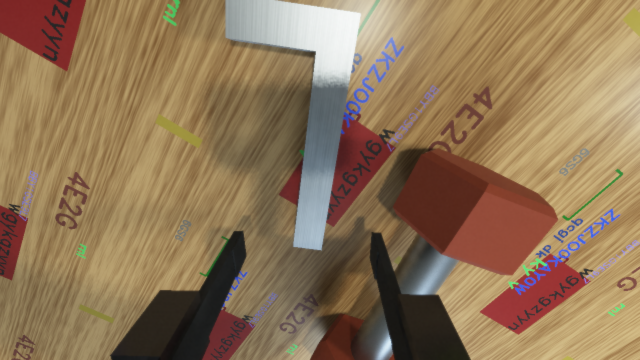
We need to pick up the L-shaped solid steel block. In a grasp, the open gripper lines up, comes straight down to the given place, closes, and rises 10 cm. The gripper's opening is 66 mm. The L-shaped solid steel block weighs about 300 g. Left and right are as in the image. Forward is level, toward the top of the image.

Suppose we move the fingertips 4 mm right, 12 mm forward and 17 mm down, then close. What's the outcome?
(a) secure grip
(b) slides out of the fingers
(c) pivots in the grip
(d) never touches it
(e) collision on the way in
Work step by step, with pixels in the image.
Open fingertips: (258, 208) and (374, 209)
Their height above the table: 15 mm
Way in: clear.
Between the pads: nothing. They close 2 mm short of it.
Answer: d

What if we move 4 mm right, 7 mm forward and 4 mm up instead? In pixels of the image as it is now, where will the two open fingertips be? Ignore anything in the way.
(248, 237) and (380, 239)

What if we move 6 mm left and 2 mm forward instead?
(234, 239) and (359, 240)
